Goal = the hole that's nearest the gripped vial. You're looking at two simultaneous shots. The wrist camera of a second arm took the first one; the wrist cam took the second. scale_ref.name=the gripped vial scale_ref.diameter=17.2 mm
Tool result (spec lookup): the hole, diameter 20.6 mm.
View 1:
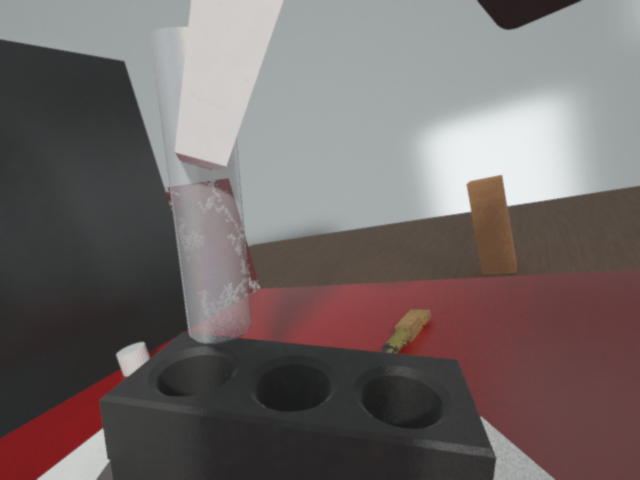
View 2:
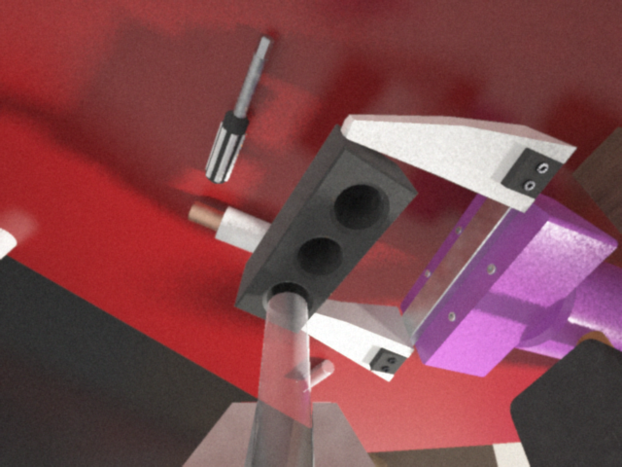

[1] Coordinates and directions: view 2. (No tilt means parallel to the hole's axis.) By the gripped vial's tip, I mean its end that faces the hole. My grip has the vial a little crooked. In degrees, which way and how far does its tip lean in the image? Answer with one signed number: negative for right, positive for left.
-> 1.7°
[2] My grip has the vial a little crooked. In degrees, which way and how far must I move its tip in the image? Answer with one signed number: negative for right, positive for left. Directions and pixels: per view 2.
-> -1.7°
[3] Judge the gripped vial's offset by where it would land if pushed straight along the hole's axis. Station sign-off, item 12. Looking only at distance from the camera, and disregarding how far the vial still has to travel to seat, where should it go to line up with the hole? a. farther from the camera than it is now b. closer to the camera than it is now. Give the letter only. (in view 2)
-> a
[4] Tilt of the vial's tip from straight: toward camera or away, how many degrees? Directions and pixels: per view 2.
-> Toward, 2.5°
